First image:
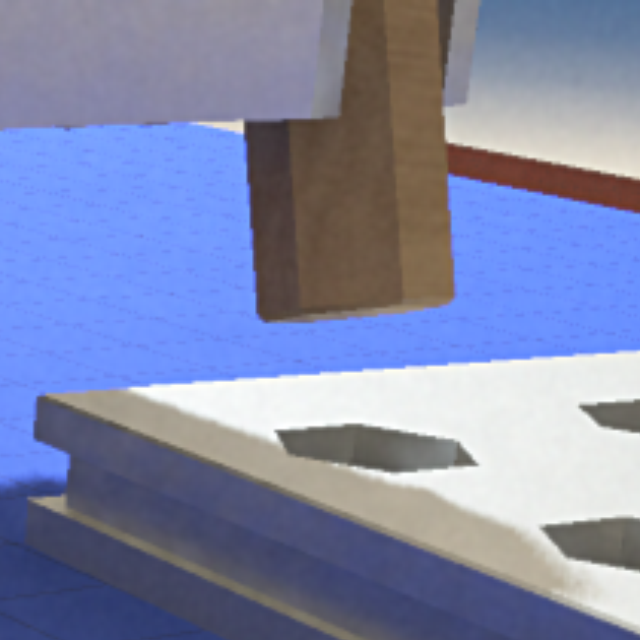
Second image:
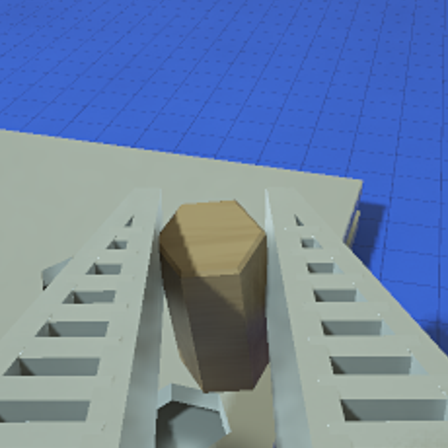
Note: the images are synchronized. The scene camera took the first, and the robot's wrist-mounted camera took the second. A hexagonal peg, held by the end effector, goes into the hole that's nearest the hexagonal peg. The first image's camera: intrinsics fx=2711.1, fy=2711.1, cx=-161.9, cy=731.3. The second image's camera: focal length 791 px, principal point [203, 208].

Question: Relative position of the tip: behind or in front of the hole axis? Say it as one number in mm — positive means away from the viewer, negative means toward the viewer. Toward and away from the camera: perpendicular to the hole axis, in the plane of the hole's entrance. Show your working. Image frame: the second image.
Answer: The second image: tip at [227, 357], hole at [179, 419]
The first image: tip at [356, 314], hole at [374, 447]
Let g be the gap along the axis, d the offset away from the second image's camera, and s the offset to the right in the second image
s ≈ 8.9 mm
In the second image it looks 10.4 mm out along the axis: 0.7 g + 0.71 d - 0.03 s = 10.4
In the first image it looks 11.3 mm out along the axis: 0.98 g - 0.11 d - 0.19 s = 11.3
Solving: g = 13.5 mm, d = 1.8 mm
Final answer: +1.8
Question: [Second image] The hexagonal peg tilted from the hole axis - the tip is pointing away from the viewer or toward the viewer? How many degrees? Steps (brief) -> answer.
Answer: Tip at [227, 357]
30 mm back along its center line: [210, 248]
If it were straight, that would be at [228, 213]
The difference has a component of 27.3 px toward the viewer
At about 3.4 px/mm, that's 27.3 / 3.4 = 8.0 mm
Its rear end leans asin(8.0 / 30) = 15° that way, so its tip points away from the viewer
Final answer: Away, 15 deg
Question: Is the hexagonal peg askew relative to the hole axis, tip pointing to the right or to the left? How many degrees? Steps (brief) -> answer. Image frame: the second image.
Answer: Tip at [227, 357]
30 mm back along its center line: [210, 248]
If it were straight, that would be at [228, 213]
The difference has a component of 18.9 px to the left
At about 6.39 px/mm, that's 18.9 / 6.39 = 3.0 mm
Its rear end leans asin(3.0 / 30) = 6° that way, so its tip points to the right
Final answer: Right, 6 deg
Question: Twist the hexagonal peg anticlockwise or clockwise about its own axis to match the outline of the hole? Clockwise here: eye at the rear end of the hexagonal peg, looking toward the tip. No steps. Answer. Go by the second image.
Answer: Clockwise
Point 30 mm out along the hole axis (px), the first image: [414, 115]
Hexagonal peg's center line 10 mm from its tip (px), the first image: [348, 198]
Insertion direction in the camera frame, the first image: [-0.05, 0.94, 0.33]
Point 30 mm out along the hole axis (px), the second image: [175, 289]
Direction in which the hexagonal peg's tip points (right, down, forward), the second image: [0.11, 0.69, 0.72]
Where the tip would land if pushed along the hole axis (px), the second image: [227, 412]
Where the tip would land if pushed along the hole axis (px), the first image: [338, 465]
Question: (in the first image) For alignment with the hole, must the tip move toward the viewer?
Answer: No
